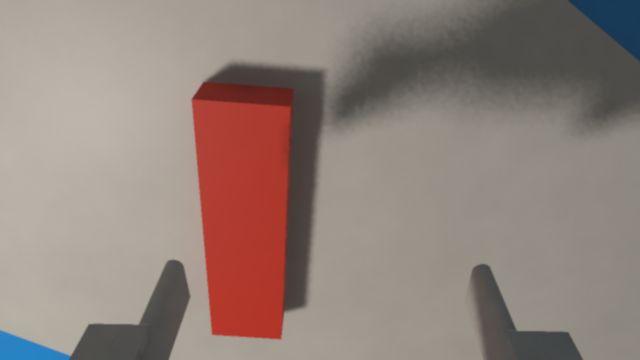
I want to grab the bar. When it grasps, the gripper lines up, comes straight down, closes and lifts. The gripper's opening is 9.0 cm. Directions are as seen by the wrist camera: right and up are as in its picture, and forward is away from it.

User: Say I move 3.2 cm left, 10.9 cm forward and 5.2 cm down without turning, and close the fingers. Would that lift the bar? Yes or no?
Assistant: No
